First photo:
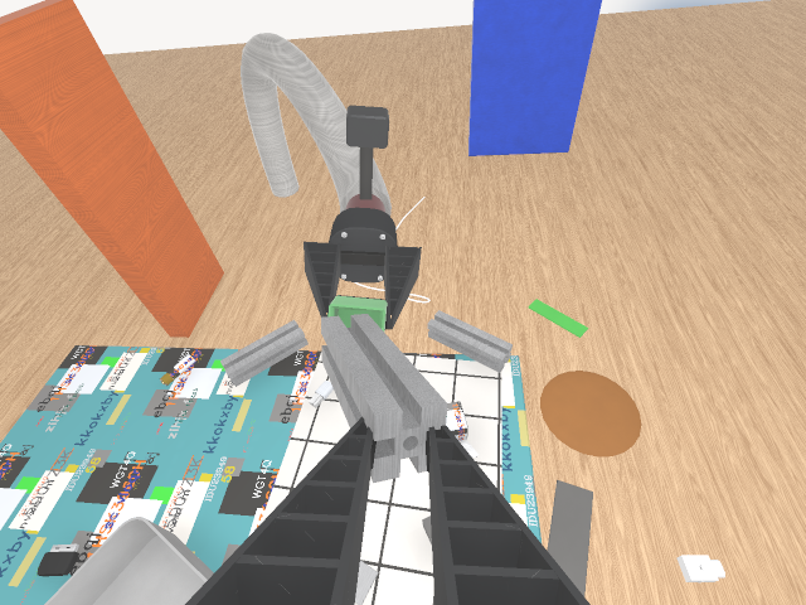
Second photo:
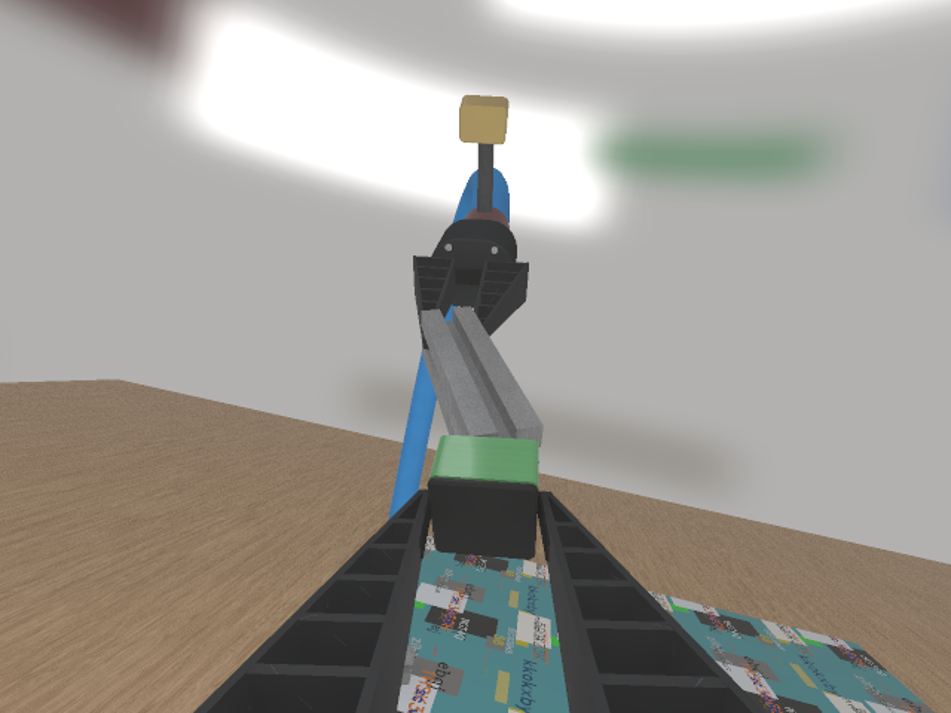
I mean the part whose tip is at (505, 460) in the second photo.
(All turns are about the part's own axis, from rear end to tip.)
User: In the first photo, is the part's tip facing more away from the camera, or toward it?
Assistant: away
